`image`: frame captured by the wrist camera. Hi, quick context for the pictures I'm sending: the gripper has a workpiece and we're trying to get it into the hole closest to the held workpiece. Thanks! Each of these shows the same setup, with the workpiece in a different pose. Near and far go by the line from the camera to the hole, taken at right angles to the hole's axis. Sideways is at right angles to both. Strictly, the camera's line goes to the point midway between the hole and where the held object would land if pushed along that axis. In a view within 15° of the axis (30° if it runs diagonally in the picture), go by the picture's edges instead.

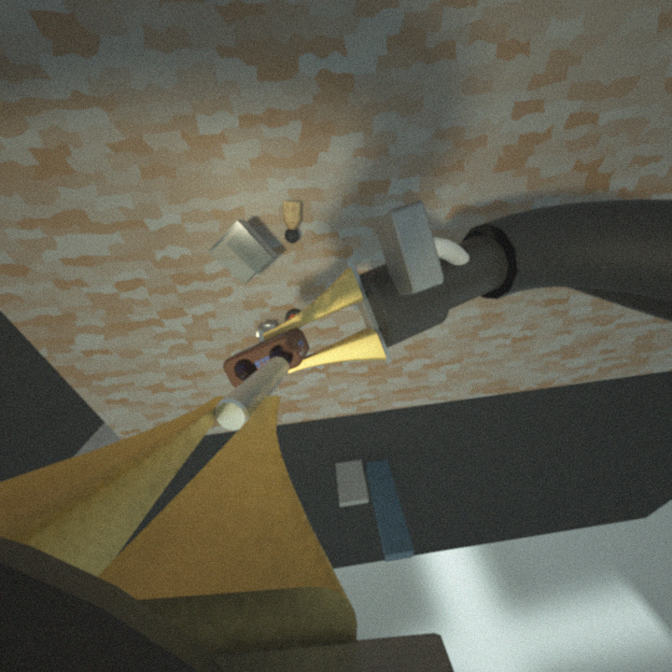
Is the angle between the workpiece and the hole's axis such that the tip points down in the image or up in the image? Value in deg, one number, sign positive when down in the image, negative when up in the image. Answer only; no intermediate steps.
-3
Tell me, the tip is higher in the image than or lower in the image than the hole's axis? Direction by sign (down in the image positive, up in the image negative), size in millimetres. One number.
-0.2
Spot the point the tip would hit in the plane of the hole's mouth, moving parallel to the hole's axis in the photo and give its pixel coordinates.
(288, 355)
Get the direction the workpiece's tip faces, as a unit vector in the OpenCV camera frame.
[0.11, -0.22, 0.97]

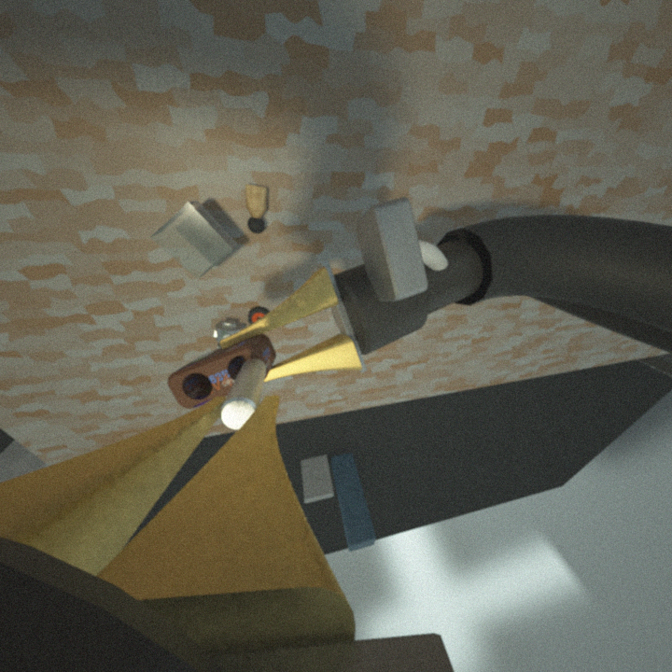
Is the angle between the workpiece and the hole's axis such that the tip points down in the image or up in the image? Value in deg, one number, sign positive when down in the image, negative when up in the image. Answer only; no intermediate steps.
0
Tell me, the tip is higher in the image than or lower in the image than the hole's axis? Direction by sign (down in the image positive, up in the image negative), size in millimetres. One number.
-0.4
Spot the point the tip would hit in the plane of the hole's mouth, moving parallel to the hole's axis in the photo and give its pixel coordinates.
(255, 367)
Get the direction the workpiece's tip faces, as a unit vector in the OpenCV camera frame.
[-0.22, -0.19, 0.96]

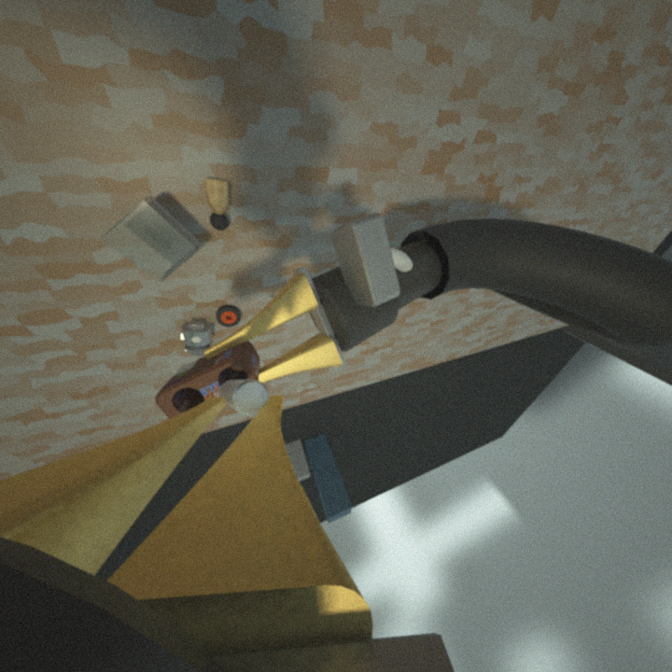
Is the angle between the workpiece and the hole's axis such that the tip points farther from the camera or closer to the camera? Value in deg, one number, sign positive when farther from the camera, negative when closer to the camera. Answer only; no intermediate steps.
27
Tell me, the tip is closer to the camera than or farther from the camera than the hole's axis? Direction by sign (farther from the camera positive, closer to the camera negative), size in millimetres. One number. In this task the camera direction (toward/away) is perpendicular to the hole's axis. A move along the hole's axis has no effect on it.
2.9
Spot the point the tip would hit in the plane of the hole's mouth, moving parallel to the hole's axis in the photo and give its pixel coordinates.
(234, 383)
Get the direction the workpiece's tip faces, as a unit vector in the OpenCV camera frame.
[-0.52, 0.16, 0.84]

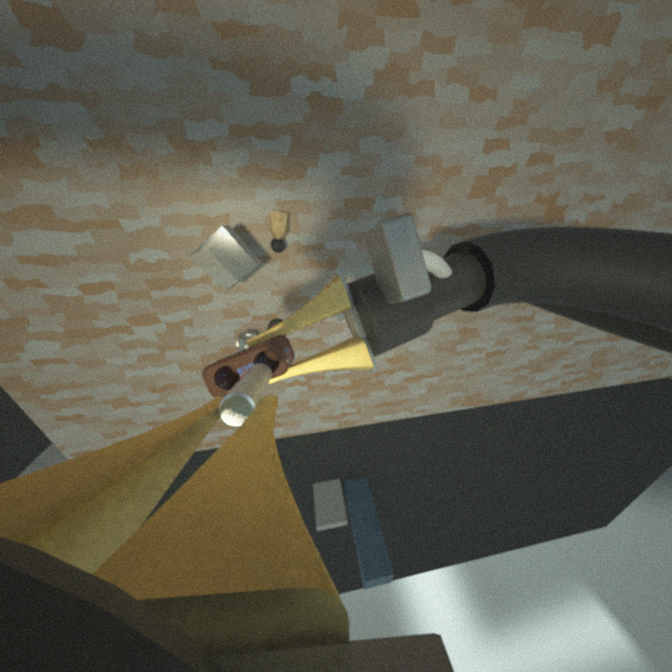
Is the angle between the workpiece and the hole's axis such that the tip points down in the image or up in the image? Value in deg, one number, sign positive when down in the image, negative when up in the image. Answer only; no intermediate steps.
0
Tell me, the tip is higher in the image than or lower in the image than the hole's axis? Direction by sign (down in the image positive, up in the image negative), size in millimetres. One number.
3.0
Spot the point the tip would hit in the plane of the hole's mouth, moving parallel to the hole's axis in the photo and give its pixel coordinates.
(267, 366)
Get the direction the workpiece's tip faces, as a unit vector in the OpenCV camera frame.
[-0.15, -0.10, 0.98]

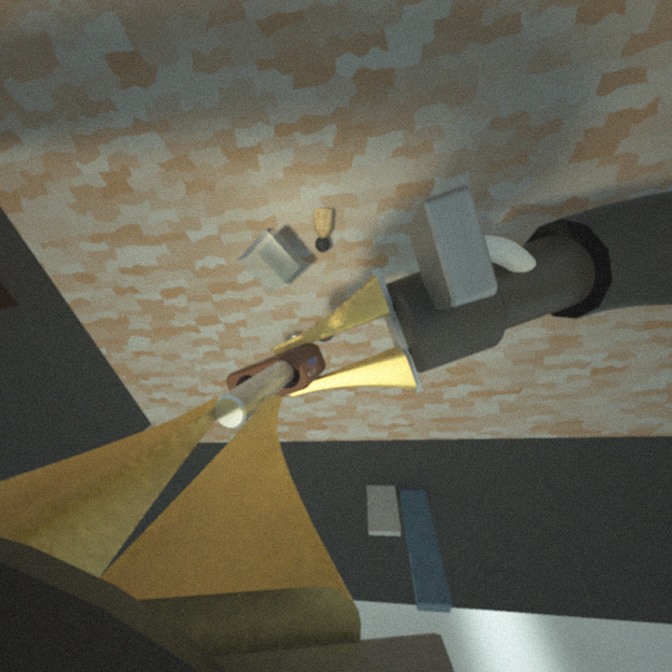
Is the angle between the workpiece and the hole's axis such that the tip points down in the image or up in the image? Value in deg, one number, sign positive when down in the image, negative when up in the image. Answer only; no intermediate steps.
-2
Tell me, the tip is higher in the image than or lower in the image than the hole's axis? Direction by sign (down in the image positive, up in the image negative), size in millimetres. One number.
-3.3
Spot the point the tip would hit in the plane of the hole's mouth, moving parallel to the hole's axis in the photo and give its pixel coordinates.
(285, 370)
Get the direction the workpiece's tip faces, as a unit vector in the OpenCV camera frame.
[0.18, -0.15, 0.97]

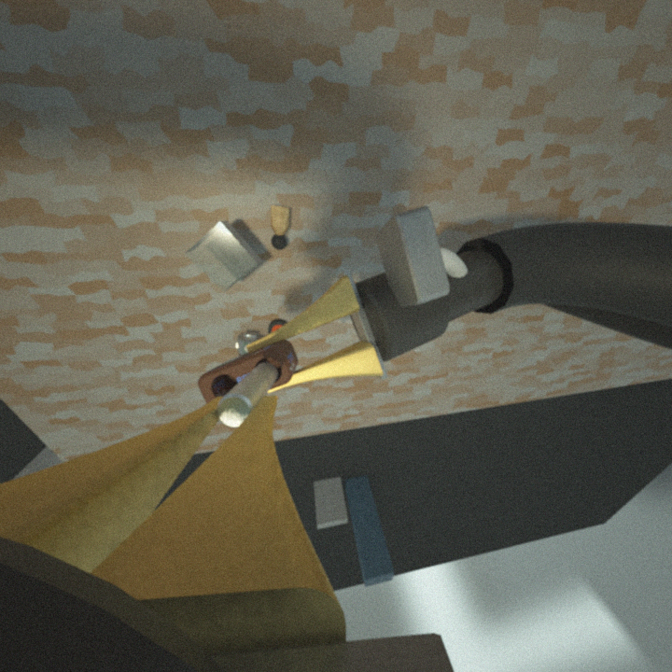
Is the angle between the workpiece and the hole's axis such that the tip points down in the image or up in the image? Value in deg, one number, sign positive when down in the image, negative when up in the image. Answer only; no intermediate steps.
0
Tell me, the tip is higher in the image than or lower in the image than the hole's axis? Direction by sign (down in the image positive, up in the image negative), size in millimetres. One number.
0.0
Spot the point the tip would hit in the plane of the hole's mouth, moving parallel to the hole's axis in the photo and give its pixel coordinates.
(268, 371)
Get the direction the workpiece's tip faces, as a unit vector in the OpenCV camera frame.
[-0.07, -0.12, 0.99]

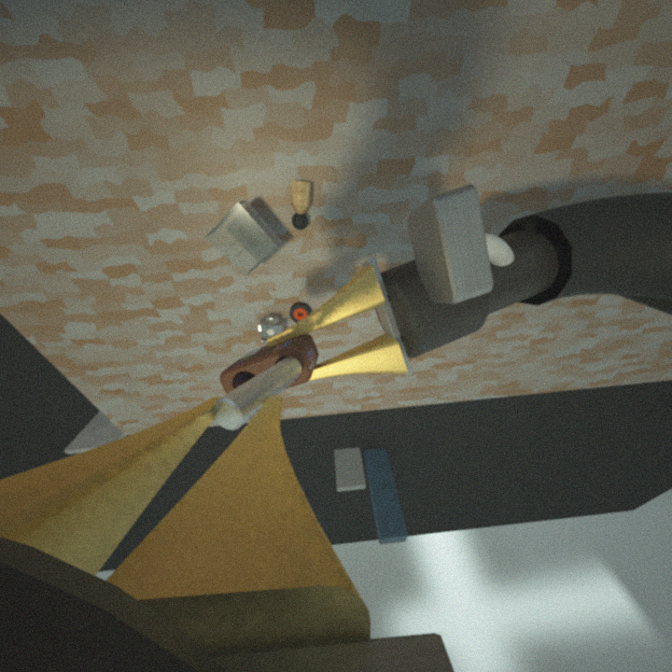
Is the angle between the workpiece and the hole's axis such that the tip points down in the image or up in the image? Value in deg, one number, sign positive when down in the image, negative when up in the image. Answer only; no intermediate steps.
0
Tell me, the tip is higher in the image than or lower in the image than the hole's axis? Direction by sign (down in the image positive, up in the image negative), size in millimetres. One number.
-2.4
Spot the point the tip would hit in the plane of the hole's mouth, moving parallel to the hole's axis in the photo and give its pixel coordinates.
(292, 366)
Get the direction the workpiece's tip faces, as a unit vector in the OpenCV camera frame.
[0.30, -0.22, 0.93]

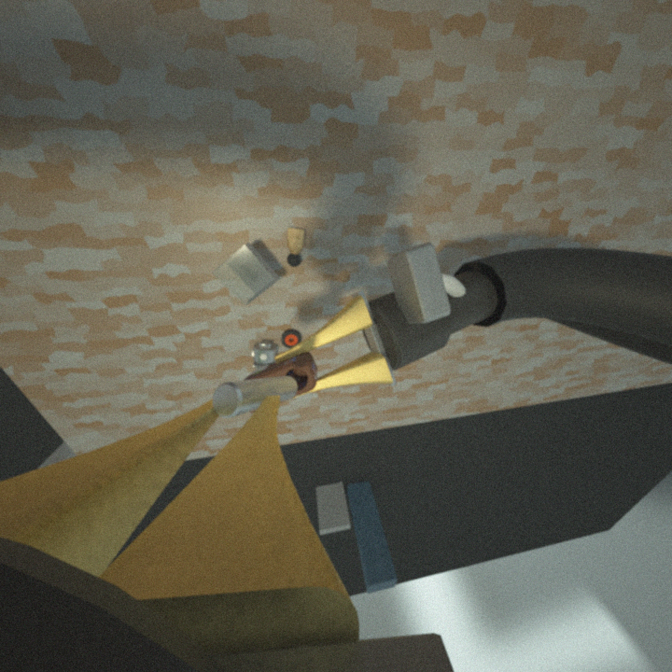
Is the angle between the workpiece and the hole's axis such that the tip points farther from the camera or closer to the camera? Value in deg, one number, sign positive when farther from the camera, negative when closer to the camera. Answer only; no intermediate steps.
5
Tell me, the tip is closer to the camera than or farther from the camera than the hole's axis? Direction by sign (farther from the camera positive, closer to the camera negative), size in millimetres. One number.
-2.9
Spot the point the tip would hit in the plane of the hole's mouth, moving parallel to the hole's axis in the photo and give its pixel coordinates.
(293, 374)
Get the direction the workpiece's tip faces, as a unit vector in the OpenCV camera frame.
[0.25, 0.12, 0.96]
